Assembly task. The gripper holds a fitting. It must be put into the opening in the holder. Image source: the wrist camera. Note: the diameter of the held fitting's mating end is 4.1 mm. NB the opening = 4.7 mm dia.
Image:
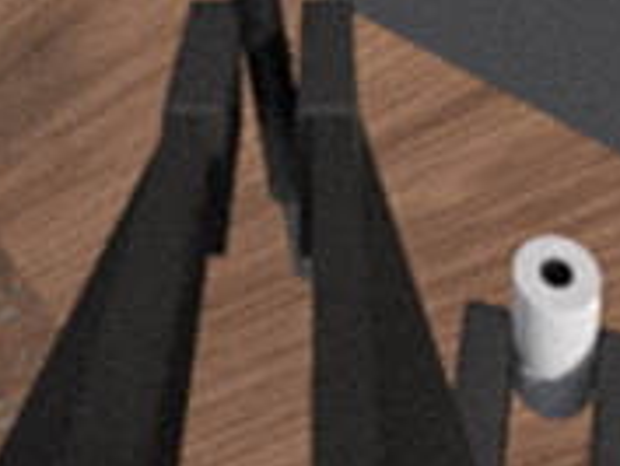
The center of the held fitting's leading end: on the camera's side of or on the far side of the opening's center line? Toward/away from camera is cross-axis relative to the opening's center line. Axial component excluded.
camera's side

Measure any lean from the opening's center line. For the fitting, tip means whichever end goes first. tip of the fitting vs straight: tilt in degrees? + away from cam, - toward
-10°

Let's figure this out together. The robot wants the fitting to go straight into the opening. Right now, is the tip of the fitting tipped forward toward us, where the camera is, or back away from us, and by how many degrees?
Forward toward us, 10 degrees.

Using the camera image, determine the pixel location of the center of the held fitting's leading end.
[309, 269]

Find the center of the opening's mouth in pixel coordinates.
[556, 273]

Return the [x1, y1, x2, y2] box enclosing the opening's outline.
[539, 257, 574, 289]

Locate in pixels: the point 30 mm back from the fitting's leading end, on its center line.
[270, 72]

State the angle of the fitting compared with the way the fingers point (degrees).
90 deg

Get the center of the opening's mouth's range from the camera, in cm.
15.5 cm

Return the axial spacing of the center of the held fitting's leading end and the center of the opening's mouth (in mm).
4 mm

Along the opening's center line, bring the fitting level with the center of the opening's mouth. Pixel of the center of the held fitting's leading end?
[311, 288]

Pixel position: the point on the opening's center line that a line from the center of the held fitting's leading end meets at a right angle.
[557, 253]

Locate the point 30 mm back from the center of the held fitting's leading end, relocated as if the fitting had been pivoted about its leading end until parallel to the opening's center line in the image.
[291, 99]

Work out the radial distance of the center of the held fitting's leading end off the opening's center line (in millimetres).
33 mm
